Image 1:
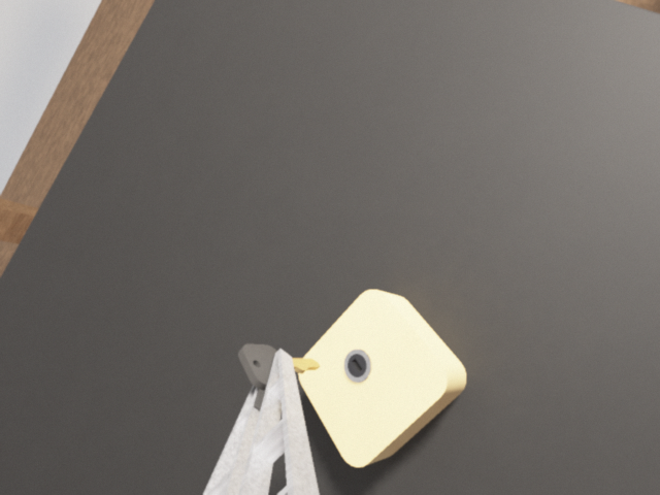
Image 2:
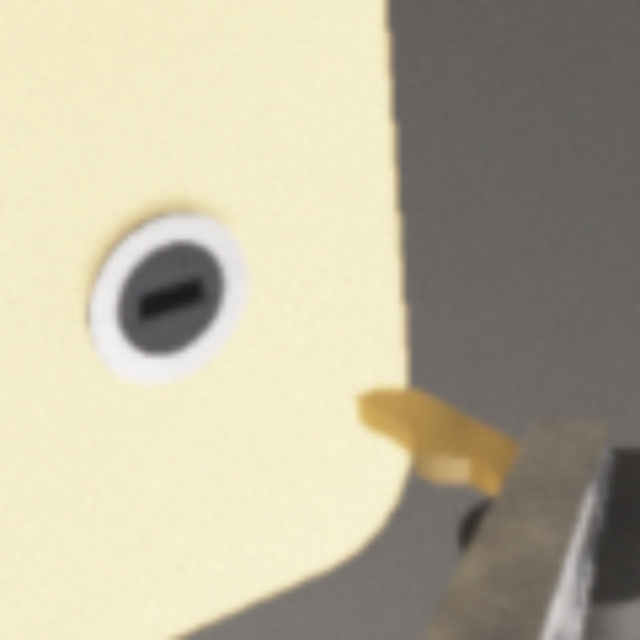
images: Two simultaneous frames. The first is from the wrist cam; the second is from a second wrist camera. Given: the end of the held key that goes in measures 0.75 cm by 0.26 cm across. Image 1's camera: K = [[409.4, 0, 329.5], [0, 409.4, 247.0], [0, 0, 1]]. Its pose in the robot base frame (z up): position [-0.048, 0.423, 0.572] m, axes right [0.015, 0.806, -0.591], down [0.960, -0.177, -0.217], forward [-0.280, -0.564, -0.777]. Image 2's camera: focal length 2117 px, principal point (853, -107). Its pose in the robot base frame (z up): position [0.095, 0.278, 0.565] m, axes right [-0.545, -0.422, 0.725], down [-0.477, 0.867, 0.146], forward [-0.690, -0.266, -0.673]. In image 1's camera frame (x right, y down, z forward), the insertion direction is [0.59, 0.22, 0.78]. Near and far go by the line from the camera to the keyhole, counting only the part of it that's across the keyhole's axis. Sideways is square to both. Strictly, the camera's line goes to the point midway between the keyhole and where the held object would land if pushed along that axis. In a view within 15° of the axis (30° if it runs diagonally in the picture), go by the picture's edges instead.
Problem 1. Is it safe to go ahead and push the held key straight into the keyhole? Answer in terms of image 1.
Yes. It's lined up and straight, so push it straight in.
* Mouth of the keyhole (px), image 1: (357, 365)
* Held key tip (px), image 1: (317, 366)
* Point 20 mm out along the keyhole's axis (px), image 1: (337, 365)
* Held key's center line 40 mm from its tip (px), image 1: (262, 366)
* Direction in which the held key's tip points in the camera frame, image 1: [0.59, 0.22, 0.78]
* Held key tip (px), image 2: (365, 403)
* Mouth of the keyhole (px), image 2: (171, 298)
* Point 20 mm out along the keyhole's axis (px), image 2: (268, 351)
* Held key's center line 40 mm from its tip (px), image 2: (628, 546)
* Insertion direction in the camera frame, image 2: [-0.72, -0.15, 0.67]
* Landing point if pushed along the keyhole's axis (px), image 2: (171, 298)
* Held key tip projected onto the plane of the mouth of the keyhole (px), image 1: (356, 365)
